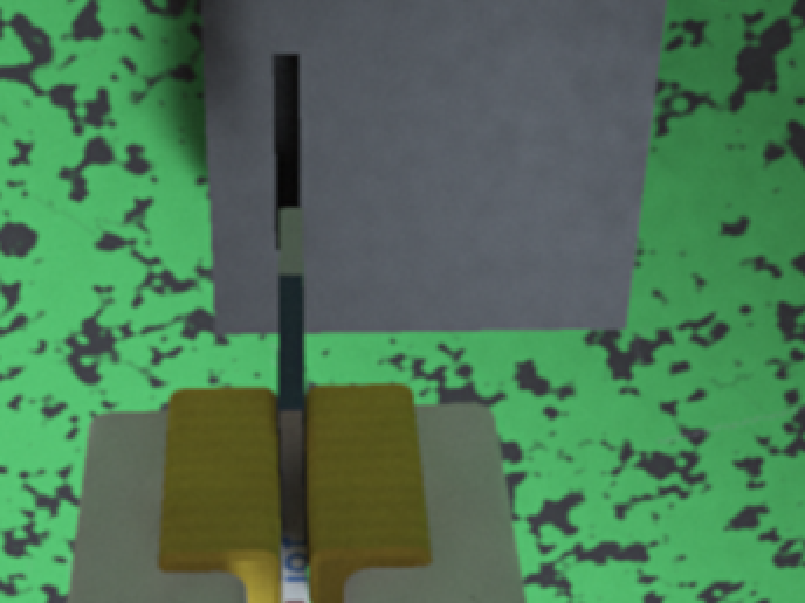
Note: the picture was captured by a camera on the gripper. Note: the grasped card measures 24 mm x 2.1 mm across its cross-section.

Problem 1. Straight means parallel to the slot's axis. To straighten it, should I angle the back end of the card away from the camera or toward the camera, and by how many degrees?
Away from the camera, 4 degrees
